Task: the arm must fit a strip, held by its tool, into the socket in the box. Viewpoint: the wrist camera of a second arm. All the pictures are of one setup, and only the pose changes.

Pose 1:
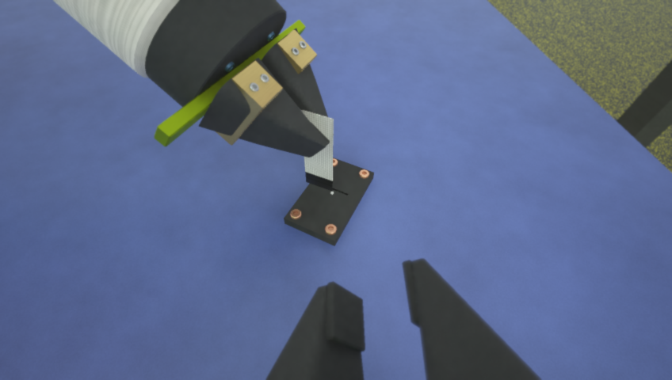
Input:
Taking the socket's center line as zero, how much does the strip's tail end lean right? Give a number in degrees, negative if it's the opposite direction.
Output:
0
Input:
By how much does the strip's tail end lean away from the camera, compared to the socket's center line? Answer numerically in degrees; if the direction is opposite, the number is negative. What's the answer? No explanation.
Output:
0
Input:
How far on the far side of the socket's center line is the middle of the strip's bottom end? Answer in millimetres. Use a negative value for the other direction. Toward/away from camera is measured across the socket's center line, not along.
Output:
-0.3
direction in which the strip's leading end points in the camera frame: [-0.02, 0.64, 0.77]

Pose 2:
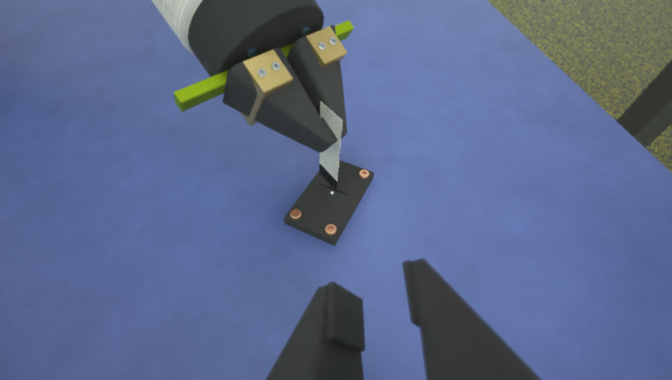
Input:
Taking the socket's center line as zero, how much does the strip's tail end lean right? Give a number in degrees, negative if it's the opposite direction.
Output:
2
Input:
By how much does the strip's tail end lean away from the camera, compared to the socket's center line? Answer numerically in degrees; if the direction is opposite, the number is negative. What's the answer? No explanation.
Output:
-1
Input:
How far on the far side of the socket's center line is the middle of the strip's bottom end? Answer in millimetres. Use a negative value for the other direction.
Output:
2.5
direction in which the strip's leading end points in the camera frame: [-0.05, 0.62, 0.78]

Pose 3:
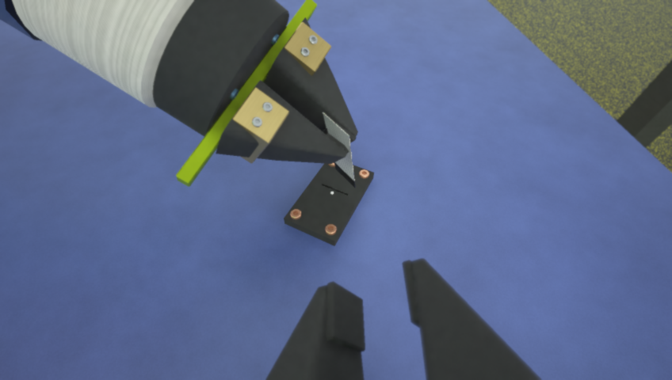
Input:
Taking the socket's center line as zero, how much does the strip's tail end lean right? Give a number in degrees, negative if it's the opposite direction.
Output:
-7
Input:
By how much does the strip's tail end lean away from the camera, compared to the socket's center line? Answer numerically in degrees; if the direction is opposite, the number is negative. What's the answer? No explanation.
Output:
-15
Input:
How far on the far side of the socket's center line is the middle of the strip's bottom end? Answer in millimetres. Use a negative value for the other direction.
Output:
0.9
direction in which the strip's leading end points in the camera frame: [0.11, 0.42, 0.90]

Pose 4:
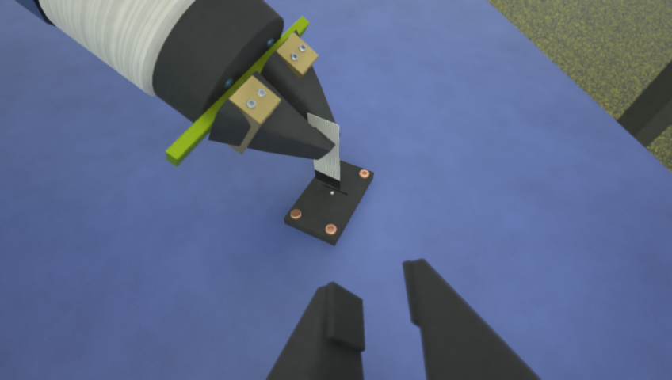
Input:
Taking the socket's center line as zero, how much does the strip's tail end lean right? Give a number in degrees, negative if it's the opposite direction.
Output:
-2
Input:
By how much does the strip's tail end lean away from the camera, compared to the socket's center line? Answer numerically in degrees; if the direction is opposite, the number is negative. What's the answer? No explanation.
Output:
-5
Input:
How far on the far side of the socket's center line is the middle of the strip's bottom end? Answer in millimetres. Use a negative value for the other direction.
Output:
2.6
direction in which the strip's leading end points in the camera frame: [0.02, 0.57, 0.82]

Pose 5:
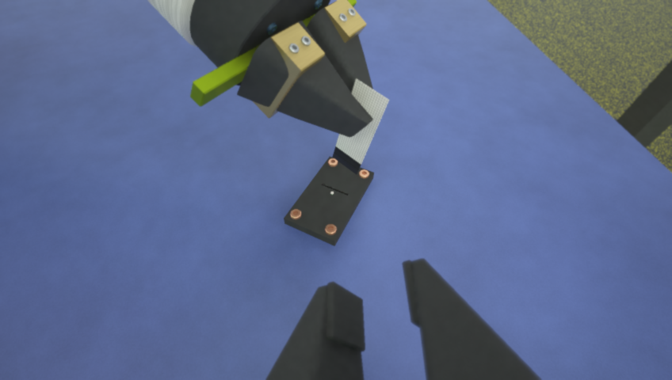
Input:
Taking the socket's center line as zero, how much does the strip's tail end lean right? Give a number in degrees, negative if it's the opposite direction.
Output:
11
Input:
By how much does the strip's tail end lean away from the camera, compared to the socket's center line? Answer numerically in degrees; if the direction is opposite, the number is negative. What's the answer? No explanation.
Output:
-5
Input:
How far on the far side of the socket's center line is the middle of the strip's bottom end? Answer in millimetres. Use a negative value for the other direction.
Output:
1.1
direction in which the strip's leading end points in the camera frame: [-0.20, 0.56, 0.81]

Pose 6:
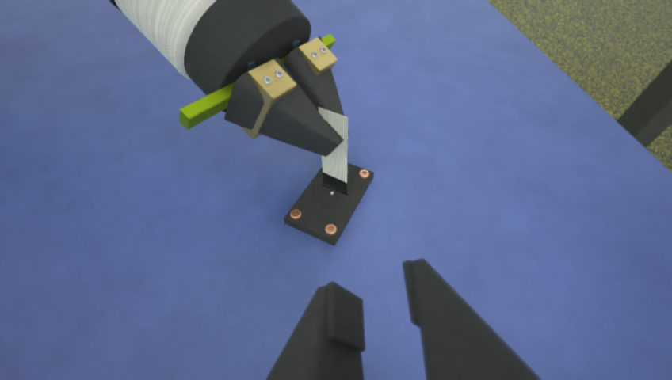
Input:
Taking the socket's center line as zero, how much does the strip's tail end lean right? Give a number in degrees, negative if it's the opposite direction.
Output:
-2
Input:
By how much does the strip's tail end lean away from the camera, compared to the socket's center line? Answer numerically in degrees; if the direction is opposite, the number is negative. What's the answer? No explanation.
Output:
5
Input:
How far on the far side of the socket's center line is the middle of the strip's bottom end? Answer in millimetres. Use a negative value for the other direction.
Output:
-0.1
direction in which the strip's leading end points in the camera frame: [0.02, 0.71, 0.71]

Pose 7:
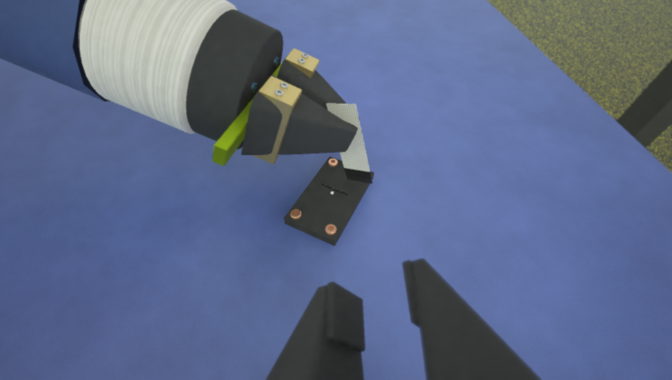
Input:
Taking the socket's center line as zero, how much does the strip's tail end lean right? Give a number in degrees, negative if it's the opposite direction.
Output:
-15
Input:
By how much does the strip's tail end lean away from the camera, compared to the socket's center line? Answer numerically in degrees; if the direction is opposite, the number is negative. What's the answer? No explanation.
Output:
8
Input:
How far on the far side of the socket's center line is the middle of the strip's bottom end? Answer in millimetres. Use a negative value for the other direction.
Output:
6.2
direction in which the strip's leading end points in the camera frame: [0.24, 0.73, 0.64]

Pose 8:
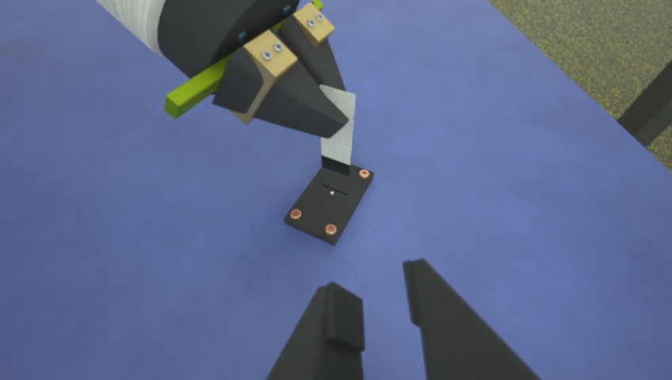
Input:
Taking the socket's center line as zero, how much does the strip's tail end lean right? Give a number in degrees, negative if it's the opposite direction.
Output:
0
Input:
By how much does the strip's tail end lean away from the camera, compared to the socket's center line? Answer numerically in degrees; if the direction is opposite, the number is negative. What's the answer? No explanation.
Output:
0
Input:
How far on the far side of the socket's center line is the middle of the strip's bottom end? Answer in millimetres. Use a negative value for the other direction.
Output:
0.0
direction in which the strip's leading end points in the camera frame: [-0.02, 0.64, 0.77]
